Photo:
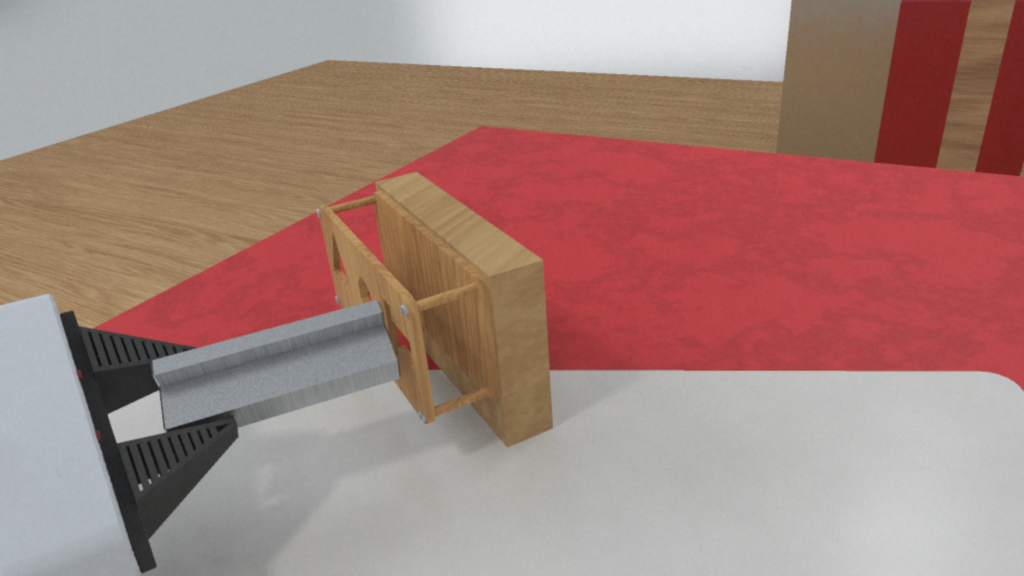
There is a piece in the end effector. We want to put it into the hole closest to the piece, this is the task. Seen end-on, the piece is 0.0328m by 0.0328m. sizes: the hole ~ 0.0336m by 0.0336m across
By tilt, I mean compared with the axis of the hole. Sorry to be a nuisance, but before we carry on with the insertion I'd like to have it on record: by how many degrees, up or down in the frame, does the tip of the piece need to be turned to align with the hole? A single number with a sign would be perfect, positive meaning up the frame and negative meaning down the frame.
+2°
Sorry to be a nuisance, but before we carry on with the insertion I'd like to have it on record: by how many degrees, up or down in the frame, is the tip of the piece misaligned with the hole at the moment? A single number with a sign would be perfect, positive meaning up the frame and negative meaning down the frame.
-2°
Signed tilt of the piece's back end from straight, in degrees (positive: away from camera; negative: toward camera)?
+7°
